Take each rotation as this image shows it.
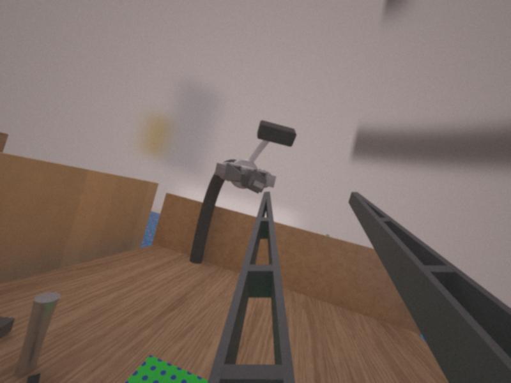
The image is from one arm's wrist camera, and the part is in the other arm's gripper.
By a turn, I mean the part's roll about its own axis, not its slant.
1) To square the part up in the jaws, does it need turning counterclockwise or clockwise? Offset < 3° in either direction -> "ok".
Counterclockwise

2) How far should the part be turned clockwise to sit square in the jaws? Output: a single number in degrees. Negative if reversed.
-13
